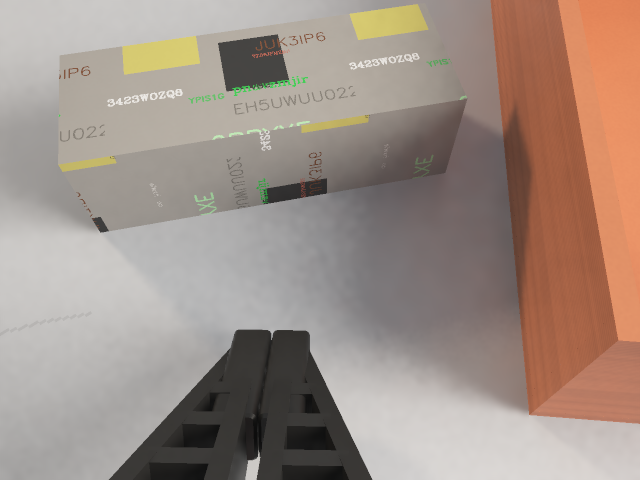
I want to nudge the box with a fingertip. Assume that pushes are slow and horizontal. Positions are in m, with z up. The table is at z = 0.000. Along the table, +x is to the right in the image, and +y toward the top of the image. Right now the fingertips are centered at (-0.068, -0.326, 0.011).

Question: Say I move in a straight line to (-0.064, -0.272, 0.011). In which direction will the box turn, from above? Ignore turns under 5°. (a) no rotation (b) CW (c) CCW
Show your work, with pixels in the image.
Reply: The push goes from (272, 349) to (299, 129).
In the image, it goes mostly up.
The center of mass is at (263, 117). Projected to the push's height, it's at (263, 122).
The push's line passes right of the center of mass.
Pushing up, right of the center of mass, turns it counterclockwise.
Answer: c

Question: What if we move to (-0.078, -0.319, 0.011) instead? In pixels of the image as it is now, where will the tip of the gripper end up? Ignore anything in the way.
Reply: (224, 313)

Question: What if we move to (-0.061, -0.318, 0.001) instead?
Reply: (308, 326)
